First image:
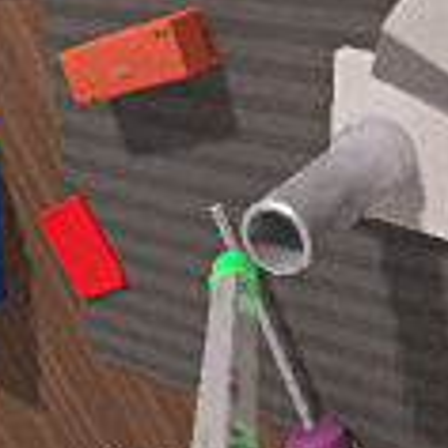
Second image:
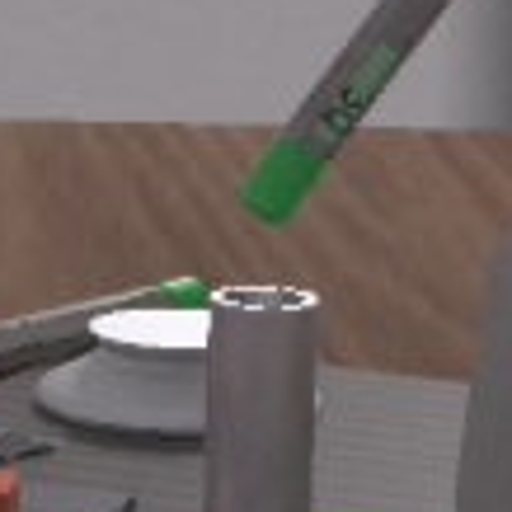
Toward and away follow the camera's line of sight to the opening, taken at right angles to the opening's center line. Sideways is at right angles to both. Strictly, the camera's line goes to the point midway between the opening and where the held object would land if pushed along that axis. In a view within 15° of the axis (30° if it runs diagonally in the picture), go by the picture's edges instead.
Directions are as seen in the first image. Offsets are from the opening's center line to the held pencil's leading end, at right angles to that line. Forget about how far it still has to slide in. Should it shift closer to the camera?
Yes

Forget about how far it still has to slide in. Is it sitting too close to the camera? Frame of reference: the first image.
No

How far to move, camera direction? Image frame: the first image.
1.6 mm toward the camera.

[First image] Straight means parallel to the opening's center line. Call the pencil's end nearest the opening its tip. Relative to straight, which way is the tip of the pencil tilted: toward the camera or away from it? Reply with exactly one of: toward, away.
away

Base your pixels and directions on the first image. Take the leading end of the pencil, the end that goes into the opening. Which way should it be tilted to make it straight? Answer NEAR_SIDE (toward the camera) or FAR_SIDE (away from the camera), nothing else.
NEAR_SIDE
